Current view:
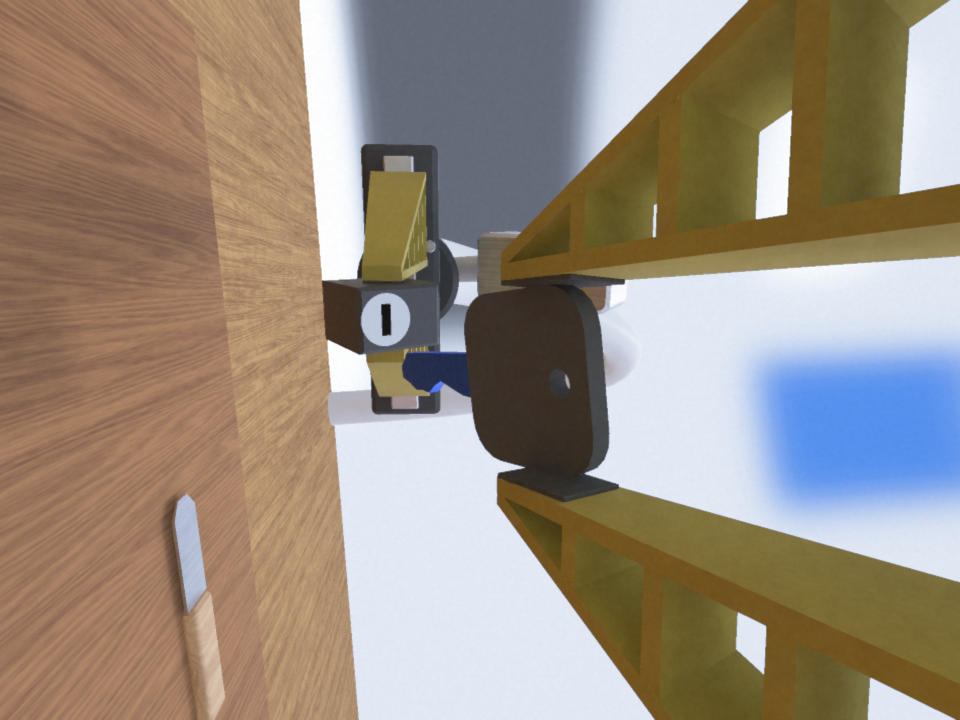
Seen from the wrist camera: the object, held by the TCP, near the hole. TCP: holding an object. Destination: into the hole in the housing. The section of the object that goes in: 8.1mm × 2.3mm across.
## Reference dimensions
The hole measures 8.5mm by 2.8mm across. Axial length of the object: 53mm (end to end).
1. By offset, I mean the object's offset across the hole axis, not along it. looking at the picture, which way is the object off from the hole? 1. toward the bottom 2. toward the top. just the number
1
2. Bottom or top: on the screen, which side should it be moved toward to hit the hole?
top
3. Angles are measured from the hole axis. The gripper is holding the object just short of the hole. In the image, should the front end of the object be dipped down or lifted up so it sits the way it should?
up
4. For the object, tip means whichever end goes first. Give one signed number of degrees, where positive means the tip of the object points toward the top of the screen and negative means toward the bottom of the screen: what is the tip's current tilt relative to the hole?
-10
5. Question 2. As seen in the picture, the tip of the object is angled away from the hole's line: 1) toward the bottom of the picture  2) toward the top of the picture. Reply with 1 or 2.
1
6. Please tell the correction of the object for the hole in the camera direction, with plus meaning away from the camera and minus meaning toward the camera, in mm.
+6 mm
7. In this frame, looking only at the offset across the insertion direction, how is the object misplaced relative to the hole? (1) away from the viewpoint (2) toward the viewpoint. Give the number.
2
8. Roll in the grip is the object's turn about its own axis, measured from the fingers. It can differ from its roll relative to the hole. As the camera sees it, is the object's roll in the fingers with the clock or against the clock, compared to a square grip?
against the clock
